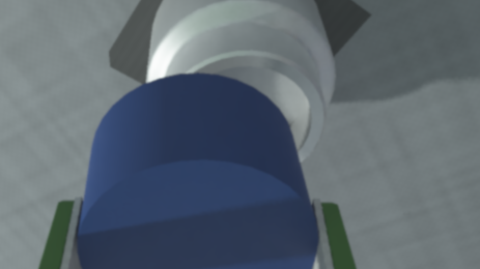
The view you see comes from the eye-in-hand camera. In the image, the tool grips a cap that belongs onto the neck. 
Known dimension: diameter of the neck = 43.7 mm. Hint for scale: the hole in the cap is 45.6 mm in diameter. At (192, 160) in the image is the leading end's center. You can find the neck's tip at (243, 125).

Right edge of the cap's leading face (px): (294, 153)
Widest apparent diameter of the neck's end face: 159 px
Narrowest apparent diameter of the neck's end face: 128 px
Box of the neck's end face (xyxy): [165, 55, 323, 184]
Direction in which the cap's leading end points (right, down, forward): [0.00, -0.65, 0.76]
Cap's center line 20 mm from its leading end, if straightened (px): (191, 219)
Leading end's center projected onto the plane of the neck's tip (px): (193, 114)

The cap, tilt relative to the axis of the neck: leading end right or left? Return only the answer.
Left

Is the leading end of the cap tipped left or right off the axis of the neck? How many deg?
2 degrees left

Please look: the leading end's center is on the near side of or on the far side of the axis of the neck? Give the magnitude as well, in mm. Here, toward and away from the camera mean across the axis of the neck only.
4.3 mm to the near side
